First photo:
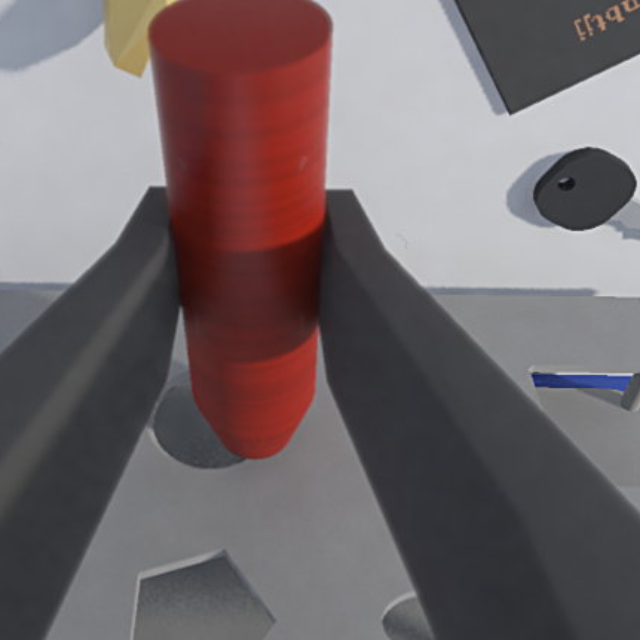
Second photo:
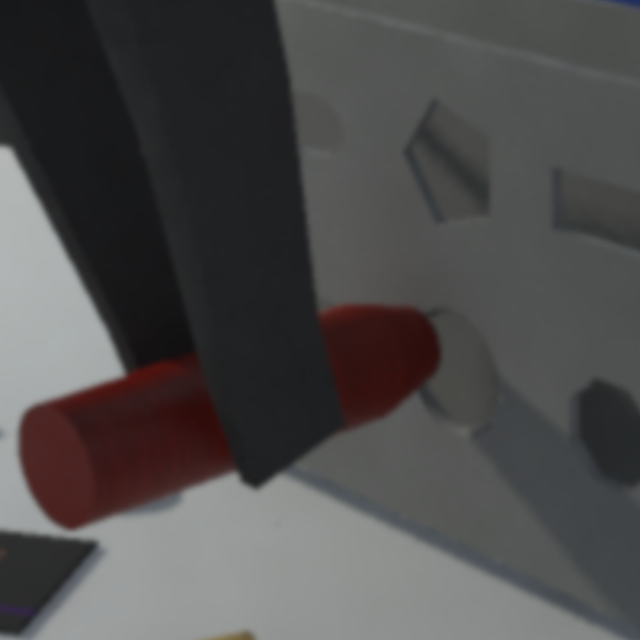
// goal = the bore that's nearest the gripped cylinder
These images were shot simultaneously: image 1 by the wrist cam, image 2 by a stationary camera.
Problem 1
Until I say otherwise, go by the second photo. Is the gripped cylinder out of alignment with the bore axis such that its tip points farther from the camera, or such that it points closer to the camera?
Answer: Farther
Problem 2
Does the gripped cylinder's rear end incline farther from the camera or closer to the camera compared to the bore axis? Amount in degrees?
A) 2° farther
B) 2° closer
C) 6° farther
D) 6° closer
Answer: B
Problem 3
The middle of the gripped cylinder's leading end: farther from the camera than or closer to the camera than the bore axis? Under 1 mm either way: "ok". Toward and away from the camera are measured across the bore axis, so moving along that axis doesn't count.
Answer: Farther
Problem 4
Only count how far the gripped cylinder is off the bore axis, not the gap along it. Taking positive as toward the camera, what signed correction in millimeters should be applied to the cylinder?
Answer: +7 mm
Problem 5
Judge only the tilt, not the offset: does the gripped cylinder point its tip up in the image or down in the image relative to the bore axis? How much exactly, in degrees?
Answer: Down, 1°
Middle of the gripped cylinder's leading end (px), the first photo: (255, 426)
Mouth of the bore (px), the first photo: (209, 415)
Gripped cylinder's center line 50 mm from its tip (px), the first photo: (248, 253)
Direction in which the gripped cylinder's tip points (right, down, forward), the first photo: [0.04, 0.74, 0.68]
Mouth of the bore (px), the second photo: (453, 373)
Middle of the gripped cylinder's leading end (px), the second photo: (414, 343)
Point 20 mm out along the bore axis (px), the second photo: (380, 401)
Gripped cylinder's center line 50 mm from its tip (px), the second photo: (227, 408)
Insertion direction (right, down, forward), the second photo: [0.79, -0.32, 0.53]
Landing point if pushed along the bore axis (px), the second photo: (421, 341)
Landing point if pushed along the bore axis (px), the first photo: (255, 432)
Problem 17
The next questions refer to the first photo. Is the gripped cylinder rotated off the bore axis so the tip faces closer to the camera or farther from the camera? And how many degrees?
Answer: Farther, 2°
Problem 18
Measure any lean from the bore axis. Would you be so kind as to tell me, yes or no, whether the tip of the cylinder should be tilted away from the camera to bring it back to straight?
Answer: No
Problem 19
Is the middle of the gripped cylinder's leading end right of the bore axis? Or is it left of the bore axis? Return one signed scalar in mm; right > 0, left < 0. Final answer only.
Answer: +10
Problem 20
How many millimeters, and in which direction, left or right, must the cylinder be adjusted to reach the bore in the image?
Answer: 10 mm, left
